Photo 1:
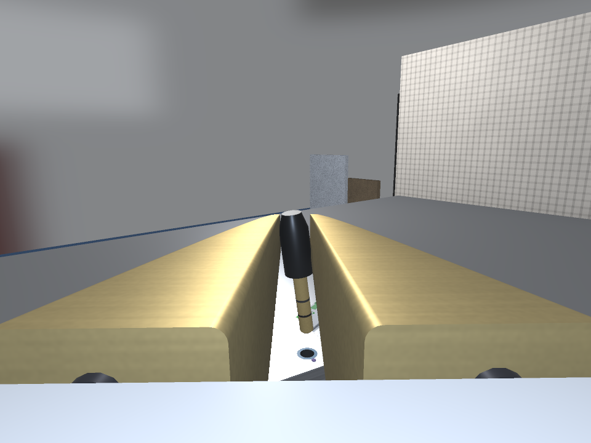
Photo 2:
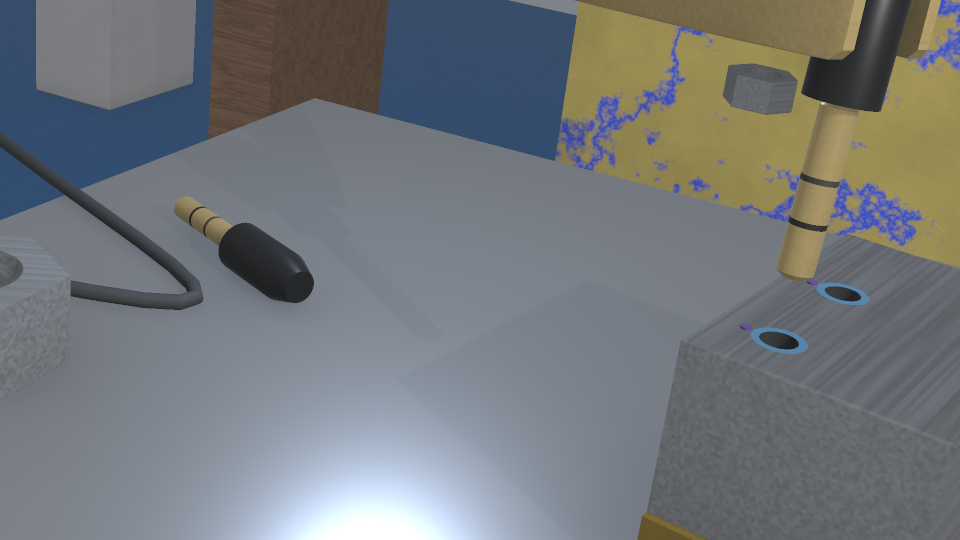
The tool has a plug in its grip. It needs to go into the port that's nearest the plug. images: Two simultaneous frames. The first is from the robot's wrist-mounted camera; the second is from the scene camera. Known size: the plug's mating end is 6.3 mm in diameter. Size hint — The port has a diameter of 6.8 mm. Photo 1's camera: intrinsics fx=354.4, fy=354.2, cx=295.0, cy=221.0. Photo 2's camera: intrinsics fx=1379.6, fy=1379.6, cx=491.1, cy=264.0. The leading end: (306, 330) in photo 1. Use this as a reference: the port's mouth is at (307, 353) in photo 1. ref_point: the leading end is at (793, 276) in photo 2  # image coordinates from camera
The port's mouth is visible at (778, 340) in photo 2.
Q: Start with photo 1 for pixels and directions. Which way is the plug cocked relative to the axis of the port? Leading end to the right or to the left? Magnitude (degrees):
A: 6° right

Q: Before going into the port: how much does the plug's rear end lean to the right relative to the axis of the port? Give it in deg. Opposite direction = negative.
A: -6

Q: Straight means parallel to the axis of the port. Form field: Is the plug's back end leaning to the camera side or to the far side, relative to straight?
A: The back end leans 4° to the camera side.

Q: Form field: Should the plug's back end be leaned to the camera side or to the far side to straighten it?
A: The back end should be leaned 4° to the far side.

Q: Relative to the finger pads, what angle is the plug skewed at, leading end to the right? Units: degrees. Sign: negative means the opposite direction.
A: +6

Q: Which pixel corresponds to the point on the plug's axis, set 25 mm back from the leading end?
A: (300, 282)

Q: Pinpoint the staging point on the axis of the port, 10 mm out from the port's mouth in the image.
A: (307, 334)

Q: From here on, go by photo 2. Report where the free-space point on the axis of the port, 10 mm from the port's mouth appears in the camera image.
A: (791, 287)

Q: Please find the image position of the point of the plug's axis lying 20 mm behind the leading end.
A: (824, 161)

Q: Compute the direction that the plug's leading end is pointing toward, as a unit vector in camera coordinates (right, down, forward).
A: [-0.19, 0.94, 0.28]

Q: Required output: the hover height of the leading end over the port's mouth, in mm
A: 11.8

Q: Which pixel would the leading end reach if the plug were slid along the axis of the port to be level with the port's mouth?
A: (778, 340)

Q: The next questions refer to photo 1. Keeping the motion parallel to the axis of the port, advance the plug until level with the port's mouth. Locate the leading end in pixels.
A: (307, 353)
